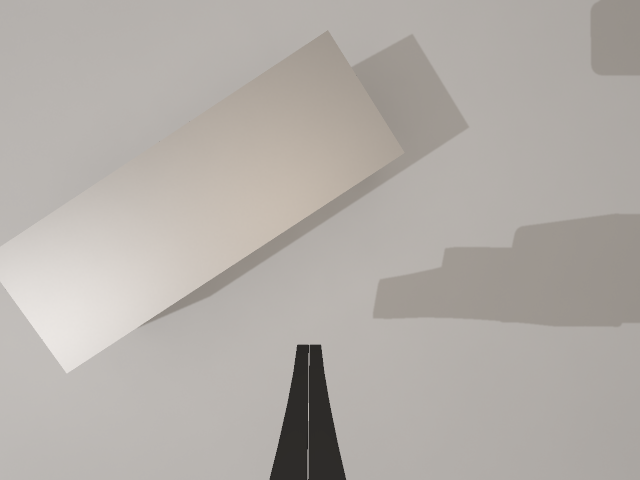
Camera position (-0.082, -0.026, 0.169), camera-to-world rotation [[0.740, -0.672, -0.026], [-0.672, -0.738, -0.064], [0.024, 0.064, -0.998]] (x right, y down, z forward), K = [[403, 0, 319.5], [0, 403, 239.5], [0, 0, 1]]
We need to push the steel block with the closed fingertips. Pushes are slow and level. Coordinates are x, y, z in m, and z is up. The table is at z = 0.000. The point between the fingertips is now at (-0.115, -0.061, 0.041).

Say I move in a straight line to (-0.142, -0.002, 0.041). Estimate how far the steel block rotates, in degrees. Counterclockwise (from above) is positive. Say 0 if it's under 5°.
-18

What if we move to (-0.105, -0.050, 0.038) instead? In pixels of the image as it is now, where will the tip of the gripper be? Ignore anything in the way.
(305, 314)
